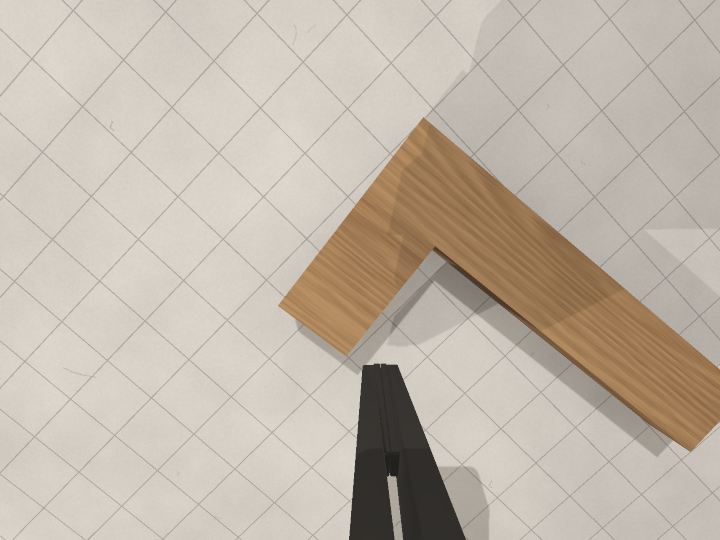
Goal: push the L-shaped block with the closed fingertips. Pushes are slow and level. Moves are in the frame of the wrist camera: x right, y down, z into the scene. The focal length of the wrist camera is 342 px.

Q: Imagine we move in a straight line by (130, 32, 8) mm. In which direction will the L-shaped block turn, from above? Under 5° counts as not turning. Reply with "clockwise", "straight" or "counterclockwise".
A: straight
